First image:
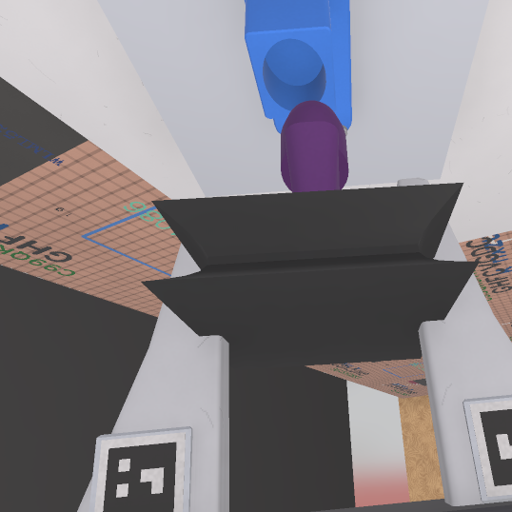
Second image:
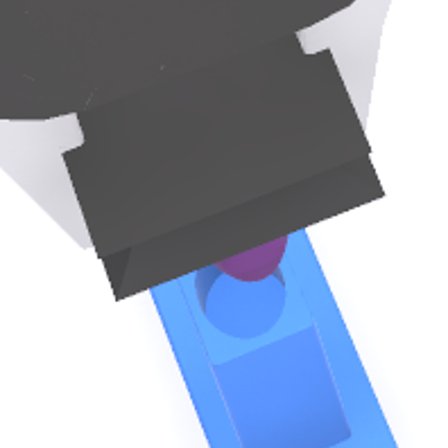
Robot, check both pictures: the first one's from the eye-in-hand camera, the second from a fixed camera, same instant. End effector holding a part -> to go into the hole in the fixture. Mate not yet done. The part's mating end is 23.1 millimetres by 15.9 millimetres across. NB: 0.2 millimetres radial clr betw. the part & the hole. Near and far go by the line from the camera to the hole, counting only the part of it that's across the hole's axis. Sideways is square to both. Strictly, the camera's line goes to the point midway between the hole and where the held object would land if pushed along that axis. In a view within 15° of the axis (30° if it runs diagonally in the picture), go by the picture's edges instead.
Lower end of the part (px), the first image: (313, 130)
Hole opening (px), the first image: (294, 78)
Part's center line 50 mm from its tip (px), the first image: (321, 323)
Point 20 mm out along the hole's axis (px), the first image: (296, 139)
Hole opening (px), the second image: (240, 287)
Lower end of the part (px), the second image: (246, 239)
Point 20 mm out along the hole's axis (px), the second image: (219, 229)
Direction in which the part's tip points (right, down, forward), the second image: [0.05, 0.66, 0.75]
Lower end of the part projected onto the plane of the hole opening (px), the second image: (263, 285)
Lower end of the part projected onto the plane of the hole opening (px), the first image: (310, 82)
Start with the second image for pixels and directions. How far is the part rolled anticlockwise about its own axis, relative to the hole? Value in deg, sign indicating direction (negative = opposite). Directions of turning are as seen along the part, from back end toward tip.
-1
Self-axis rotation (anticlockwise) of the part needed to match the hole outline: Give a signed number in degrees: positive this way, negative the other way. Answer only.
1
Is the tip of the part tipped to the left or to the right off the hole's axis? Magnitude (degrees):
0°
